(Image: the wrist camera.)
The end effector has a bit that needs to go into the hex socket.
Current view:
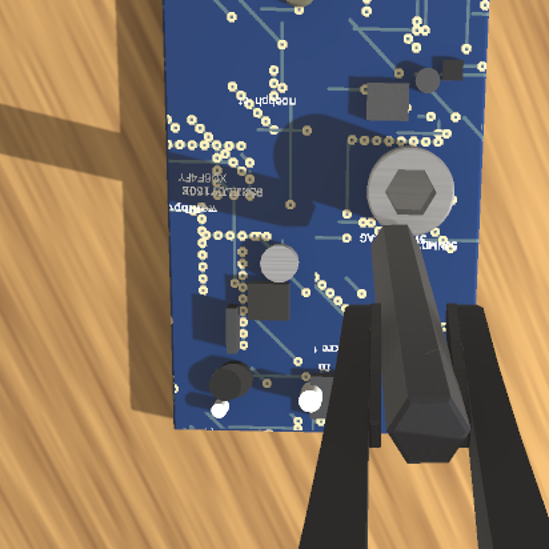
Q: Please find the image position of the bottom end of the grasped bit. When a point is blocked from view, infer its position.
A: (395, 244)
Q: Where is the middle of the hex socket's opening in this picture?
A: (410, 192)
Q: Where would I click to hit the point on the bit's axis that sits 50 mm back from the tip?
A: (410, 330)
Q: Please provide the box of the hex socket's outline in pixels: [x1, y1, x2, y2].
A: [386, 169, 435, 215]
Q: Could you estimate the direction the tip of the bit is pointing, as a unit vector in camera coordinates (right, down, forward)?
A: [-0.03, -0.33, 0.94]
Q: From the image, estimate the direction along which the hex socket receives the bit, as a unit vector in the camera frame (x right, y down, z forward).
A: [0.00, -0.21, 0.98]
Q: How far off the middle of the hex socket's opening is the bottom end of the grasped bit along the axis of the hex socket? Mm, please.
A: Hard to tell when looking along the axis: probably 0 to 16 mm. A side view would settle it.
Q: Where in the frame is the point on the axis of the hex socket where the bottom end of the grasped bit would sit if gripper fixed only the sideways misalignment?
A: (410, 192)
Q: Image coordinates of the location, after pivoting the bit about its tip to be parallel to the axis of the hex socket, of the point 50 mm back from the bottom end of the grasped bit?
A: (400, 289)
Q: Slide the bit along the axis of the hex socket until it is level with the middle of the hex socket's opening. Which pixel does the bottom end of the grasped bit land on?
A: (394, 244)
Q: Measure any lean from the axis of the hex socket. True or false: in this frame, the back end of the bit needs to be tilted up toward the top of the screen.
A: True
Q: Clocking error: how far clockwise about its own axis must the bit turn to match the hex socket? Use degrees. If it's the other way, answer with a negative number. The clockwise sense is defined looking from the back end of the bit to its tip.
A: 1
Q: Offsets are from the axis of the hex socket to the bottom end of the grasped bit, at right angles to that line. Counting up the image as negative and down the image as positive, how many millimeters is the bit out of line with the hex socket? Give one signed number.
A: +10 mm
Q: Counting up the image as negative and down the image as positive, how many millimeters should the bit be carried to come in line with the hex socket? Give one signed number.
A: -10 mm
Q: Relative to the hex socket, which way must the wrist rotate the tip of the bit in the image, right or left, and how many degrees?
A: Right, 2 degrees
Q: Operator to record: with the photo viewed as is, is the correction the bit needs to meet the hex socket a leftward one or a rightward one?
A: Rightward
